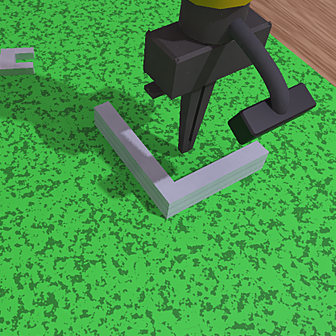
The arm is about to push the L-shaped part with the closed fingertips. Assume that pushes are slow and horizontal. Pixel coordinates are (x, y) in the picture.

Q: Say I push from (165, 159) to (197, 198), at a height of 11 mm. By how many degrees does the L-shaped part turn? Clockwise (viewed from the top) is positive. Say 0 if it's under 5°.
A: 0

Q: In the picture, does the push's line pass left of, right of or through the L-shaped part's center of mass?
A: Through it

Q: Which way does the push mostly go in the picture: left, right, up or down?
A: down
